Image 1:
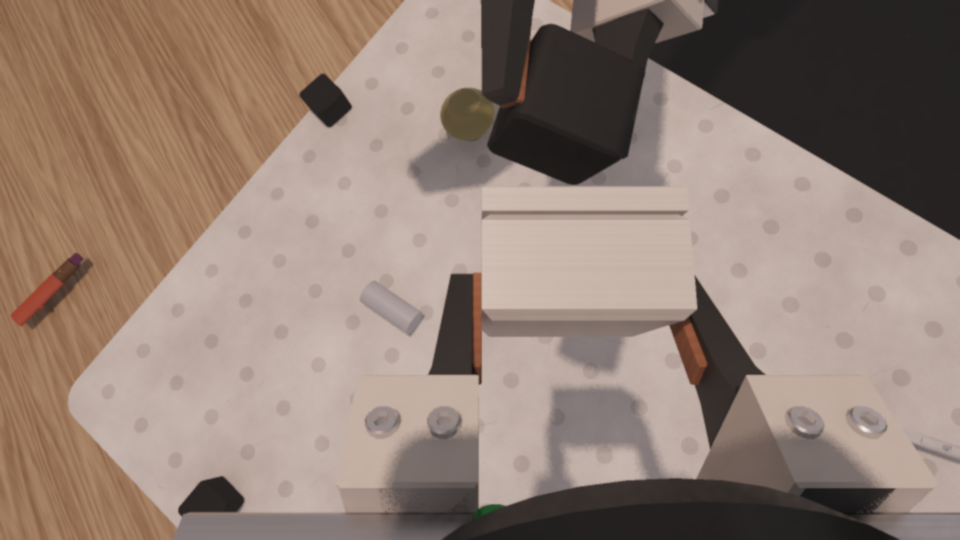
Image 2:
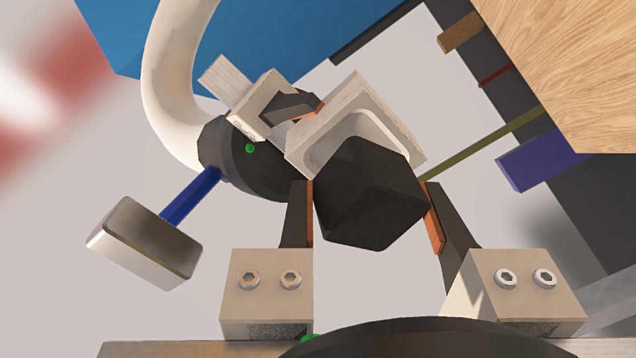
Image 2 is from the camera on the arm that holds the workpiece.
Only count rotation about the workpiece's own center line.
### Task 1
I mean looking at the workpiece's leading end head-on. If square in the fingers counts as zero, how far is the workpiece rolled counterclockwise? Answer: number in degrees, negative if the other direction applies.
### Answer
32
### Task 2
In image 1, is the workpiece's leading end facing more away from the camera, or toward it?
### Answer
toward
